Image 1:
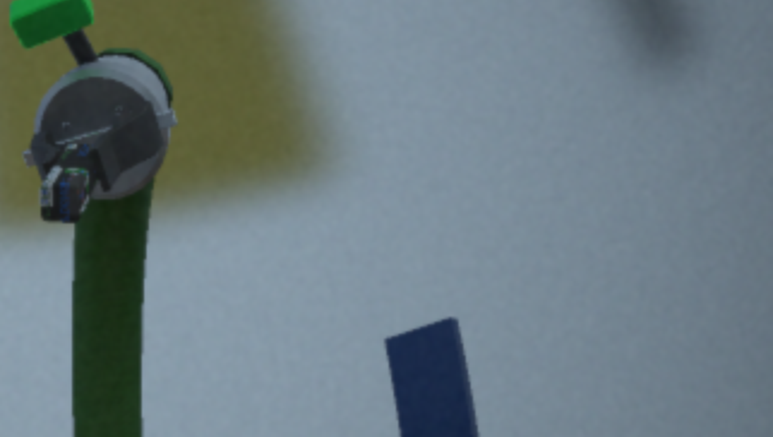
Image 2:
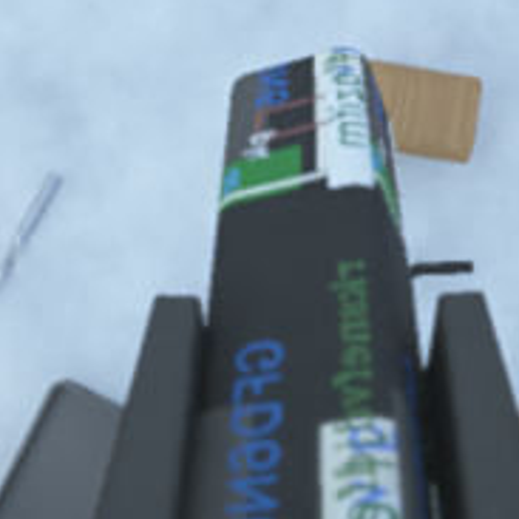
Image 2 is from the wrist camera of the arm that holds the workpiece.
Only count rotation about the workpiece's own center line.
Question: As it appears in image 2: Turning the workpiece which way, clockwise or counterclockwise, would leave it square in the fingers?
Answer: clockwise

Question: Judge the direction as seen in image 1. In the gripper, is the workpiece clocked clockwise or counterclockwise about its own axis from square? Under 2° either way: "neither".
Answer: clockwise

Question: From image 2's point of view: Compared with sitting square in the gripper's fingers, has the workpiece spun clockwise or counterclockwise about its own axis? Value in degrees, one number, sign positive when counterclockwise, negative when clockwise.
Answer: +18

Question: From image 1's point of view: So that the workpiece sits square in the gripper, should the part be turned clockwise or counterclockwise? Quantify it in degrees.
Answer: counterclockwise, 18°
